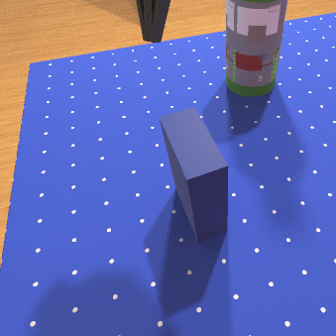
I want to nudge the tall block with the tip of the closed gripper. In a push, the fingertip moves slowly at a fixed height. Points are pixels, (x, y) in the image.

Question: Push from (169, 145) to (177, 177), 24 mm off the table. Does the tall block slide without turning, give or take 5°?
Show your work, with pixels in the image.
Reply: In the image, it goes mostly down.
The center of mass is at (196, 179). Projected to the push's height, it's at (198, 194).
The push's line passes left of the center of mass.
Pushing down, left of the center of mass, turns it counterclockwise.
Answer: No
